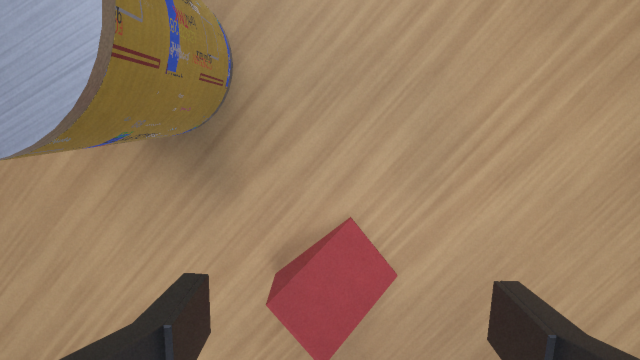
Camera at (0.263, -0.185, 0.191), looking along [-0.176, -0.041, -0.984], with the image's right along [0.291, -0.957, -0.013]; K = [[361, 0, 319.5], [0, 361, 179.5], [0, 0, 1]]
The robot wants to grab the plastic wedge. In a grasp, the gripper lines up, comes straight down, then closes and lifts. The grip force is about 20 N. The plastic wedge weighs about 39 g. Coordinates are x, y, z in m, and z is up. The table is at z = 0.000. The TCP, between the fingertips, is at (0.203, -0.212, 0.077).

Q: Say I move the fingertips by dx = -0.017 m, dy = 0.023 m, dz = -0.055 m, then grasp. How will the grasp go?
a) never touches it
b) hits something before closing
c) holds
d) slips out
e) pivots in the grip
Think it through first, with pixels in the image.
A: Open fingertips: (191, 264) and (384, 269)
Their height above the table: 0.022 m
Way in: clear.
The fingers overlap it by 0.010 m from their tips.
They meet a corner or a slope.
That's too steep for friction to hold.
Answer: d
